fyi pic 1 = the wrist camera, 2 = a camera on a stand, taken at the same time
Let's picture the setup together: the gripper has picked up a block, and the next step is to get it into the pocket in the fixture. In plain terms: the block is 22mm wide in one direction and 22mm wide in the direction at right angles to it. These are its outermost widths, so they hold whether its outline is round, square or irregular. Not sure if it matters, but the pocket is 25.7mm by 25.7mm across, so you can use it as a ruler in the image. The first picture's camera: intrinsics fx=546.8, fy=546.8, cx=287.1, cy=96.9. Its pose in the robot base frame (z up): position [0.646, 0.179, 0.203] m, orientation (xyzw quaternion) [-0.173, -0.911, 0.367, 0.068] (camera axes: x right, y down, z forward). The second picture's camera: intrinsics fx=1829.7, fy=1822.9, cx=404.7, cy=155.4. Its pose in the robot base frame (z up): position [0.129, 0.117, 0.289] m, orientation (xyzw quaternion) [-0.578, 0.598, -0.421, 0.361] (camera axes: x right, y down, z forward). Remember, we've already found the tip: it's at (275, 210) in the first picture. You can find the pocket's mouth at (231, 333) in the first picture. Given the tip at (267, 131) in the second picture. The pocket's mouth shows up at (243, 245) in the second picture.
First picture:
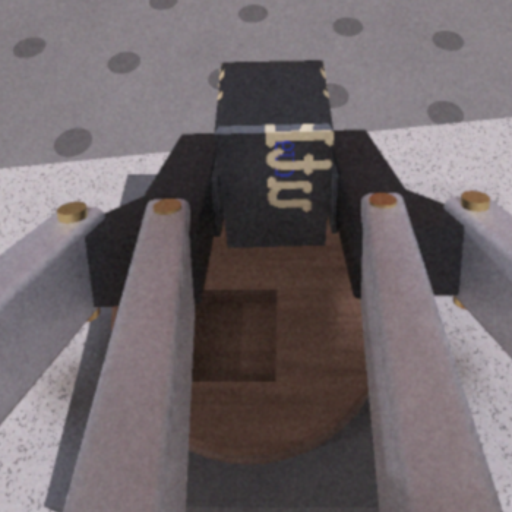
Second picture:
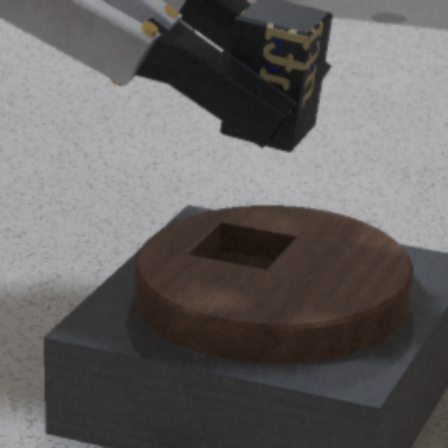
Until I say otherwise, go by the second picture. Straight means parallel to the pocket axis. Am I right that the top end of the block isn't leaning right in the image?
No

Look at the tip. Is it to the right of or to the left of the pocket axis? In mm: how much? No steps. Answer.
right, 6.4 mm

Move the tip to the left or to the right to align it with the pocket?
left

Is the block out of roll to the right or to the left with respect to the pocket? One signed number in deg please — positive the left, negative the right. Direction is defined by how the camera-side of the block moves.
-2

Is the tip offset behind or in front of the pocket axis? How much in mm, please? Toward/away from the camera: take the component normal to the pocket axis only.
in front, 16.8 mm

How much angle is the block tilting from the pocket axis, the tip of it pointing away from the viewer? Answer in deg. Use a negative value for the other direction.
+2

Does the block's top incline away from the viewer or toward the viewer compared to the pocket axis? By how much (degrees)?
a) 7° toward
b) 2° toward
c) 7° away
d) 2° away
b
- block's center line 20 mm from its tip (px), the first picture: (274, 151)
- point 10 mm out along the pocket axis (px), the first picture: (228, 318)
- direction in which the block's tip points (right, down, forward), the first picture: [0.00, 0.77, 0.64]
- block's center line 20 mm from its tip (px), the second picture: (277, 68)
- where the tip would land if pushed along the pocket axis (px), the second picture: (263, 270)
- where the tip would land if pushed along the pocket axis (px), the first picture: (278, 292)

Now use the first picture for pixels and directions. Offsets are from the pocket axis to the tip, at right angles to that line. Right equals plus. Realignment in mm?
-14.9 mm

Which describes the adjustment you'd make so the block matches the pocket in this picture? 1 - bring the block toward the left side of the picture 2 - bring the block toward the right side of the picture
1
